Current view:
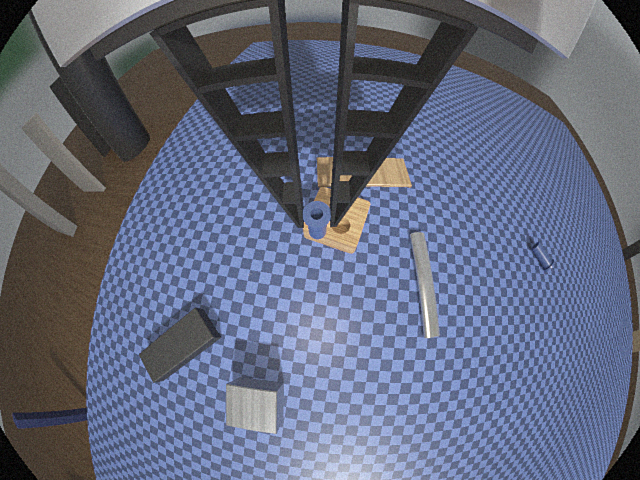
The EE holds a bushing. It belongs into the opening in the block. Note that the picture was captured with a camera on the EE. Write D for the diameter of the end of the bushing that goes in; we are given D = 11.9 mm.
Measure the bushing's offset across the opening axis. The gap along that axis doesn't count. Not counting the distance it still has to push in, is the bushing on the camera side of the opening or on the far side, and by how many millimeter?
On the camera side, 6.4 mm.

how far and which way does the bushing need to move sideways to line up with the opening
15.3 mm right

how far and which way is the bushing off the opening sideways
15.3 mm left

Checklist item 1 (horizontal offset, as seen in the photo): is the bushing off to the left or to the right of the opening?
Left

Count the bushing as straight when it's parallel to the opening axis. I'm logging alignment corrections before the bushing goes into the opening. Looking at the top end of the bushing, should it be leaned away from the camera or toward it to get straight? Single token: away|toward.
away
